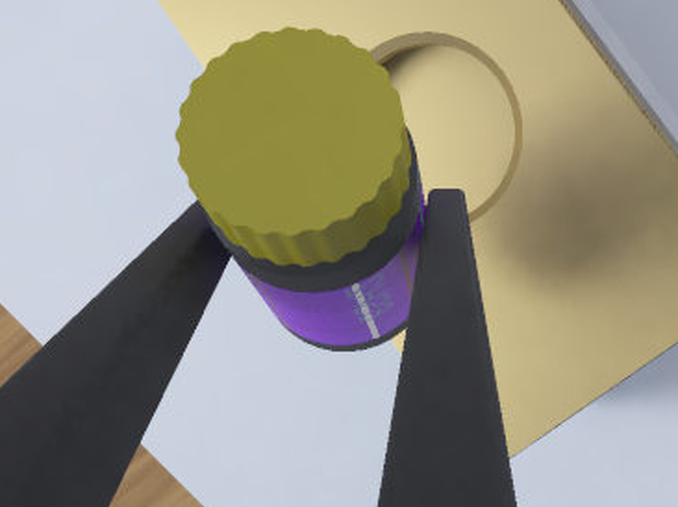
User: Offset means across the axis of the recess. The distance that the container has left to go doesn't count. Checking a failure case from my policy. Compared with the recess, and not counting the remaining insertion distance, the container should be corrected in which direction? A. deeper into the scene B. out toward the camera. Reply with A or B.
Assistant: B

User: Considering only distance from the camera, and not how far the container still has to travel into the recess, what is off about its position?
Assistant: It is too far from the camera

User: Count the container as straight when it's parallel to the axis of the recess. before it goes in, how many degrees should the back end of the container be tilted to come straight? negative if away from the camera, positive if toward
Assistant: -15.7°

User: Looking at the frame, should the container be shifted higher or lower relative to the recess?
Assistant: Higher

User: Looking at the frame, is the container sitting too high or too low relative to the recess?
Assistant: Too low

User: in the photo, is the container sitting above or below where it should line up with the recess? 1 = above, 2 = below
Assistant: 2

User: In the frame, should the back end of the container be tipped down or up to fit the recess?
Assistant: down

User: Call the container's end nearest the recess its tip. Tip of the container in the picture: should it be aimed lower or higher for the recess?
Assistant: higher
